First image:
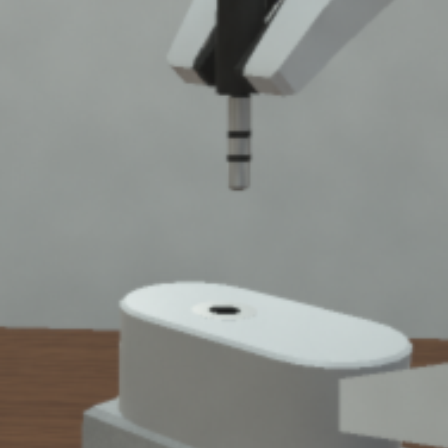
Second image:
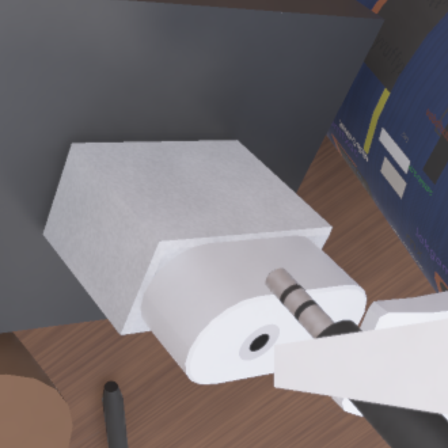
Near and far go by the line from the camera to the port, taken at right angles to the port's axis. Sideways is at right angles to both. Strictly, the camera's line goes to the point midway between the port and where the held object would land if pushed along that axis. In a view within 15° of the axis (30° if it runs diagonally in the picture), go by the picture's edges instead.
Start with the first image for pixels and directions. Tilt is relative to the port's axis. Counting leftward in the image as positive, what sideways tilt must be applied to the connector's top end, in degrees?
-2°
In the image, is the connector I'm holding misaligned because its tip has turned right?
Yes
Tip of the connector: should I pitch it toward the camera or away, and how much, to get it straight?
Away, 3°
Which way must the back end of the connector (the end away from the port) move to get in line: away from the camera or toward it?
Toward it
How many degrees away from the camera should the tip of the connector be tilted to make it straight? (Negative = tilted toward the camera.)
3°
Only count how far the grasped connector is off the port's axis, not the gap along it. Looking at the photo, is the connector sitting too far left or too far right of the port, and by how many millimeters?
Too far right, 1 mm
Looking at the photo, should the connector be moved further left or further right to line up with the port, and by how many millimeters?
Further left, 1 mm
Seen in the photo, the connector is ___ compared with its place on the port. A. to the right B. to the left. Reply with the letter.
A
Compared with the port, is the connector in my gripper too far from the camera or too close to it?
It's too far from the camera.
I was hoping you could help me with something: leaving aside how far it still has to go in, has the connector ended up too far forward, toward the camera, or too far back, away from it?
back
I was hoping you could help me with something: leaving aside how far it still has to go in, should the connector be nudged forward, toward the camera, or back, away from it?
forward
